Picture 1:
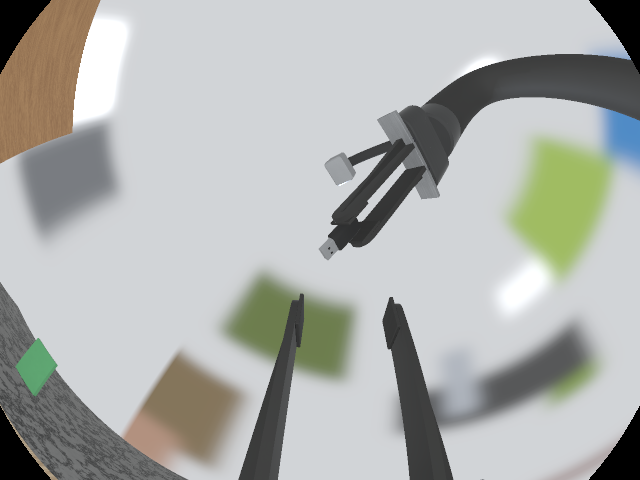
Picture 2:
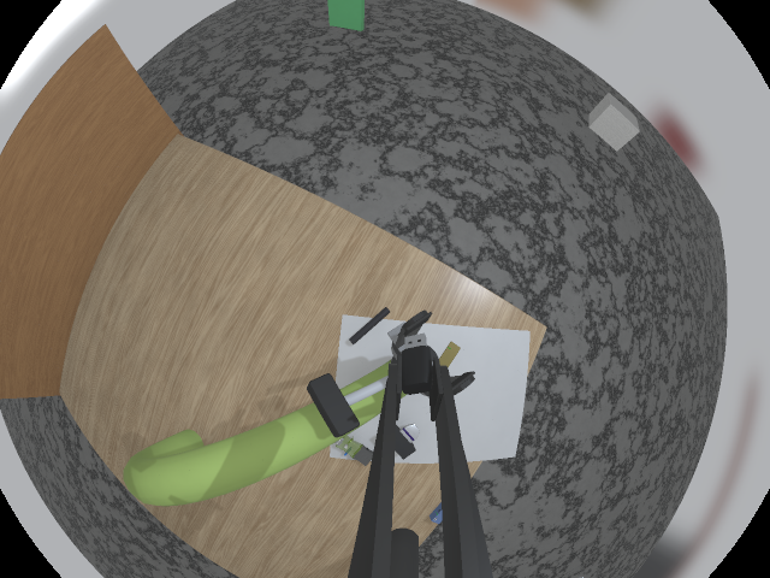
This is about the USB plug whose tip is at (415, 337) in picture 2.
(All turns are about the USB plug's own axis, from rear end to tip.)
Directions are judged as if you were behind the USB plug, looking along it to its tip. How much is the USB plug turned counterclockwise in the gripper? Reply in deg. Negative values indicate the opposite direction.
22
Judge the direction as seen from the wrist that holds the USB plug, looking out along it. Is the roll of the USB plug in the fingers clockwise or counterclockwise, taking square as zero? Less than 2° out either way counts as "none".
counterclockwise
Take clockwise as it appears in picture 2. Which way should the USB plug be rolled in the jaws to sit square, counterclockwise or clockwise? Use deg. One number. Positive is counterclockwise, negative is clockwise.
-22
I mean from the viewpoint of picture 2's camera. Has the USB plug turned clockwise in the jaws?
no
